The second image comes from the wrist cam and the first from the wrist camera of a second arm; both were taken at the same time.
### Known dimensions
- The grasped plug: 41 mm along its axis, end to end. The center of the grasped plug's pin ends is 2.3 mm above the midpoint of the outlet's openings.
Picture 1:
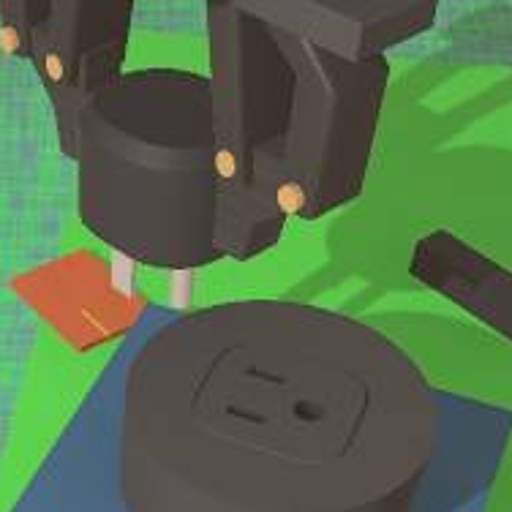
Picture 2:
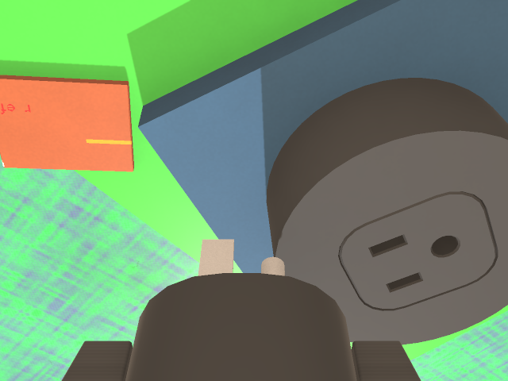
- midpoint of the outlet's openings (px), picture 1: [281, 400]
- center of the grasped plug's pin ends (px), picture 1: [161, 291]
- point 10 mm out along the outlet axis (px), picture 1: [289, 362]
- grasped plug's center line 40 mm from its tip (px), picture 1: [170, 110]
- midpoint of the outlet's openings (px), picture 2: [419, 256]
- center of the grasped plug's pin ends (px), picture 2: [244, 263]
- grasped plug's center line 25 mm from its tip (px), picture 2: [242, 367]
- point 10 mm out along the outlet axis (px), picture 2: [434, 290]
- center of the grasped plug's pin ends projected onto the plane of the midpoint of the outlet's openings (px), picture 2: [243, 255]
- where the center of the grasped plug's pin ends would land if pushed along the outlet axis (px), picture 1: [161, 300]

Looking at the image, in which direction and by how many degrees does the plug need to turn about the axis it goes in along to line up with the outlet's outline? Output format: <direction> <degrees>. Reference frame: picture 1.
counterclockwise 26

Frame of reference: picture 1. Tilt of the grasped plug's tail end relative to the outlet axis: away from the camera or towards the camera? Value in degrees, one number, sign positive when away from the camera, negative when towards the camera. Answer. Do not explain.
2

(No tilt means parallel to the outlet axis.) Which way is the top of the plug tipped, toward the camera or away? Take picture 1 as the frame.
away

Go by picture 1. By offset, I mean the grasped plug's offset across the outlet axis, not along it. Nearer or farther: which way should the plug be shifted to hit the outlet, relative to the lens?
Nearer

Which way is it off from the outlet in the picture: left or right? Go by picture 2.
Left

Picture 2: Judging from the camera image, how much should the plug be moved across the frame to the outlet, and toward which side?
36.1 mm toward the right

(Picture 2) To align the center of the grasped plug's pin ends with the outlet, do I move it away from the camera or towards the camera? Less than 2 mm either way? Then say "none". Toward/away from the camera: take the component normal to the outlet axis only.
away
